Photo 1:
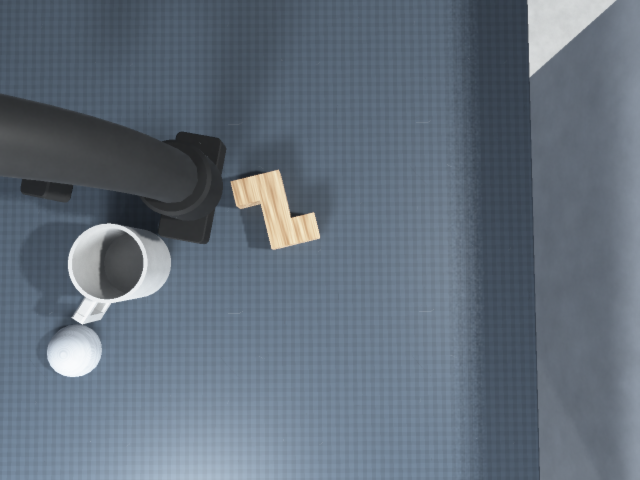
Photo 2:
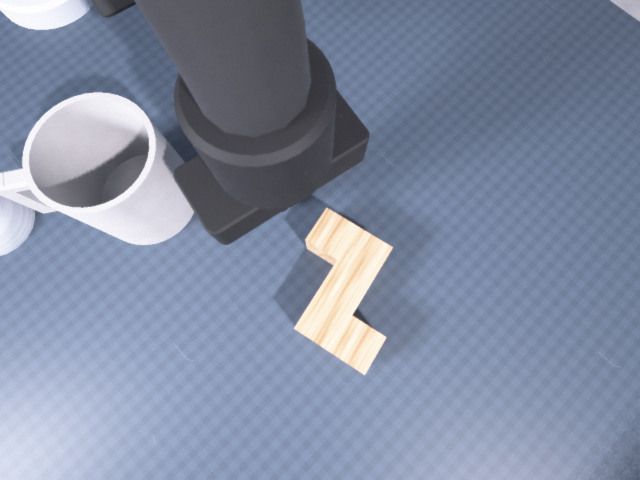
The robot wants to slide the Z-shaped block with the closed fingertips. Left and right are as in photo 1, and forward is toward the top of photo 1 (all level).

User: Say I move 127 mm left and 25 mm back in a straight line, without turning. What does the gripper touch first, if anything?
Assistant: The mug
